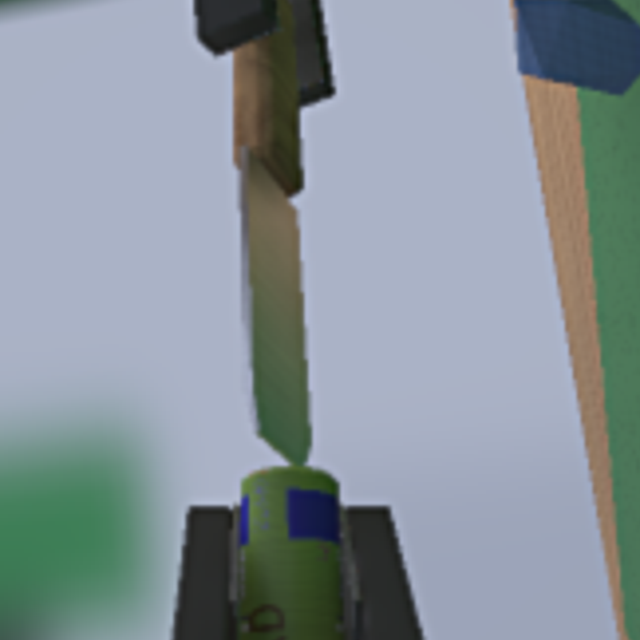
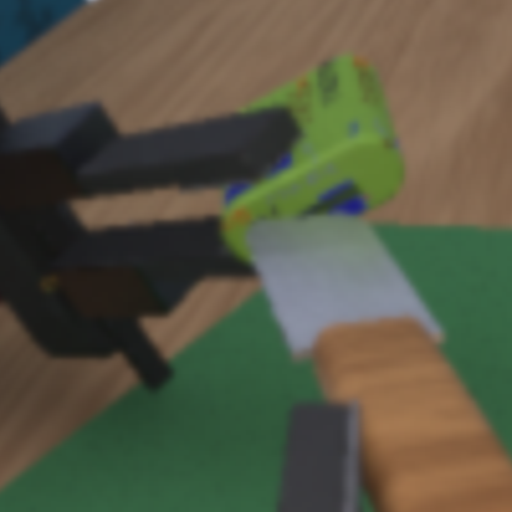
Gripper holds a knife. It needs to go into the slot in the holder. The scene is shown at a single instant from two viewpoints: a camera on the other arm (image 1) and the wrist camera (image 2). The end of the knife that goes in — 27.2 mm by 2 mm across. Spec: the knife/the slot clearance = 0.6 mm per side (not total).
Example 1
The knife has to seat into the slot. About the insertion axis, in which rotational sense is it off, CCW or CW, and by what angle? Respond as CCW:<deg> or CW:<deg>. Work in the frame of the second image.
CW:28
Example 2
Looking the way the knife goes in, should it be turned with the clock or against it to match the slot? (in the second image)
Against it
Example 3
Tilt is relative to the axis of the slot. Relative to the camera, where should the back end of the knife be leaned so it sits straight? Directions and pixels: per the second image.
Away from the camera
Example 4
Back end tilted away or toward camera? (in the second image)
toward
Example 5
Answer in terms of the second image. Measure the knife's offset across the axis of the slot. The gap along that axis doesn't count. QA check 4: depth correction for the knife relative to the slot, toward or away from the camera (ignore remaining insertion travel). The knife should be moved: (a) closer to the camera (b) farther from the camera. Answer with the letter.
b
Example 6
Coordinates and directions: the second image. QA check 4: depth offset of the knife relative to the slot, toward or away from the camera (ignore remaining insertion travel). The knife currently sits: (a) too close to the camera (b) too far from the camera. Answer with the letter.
a
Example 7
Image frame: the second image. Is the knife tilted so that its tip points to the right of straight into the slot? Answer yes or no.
no
